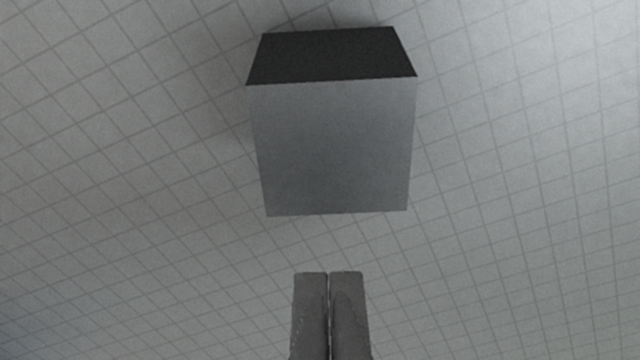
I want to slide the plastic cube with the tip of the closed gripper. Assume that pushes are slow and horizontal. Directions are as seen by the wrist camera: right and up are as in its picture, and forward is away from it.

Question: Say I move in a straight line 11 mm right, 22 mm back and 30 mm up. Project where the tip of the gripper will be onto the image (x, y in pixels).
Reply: [376, 183]

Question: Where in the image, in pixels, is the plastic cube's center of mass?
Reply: [331, 118]

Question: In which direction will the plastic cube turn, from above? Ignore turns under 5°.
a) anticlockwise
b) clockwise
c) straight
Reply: a

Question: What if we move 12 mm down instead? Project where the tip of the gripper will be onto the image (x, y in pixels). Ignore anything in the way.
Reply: [328, 328]

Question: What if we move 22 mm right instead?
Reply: [405, 287]
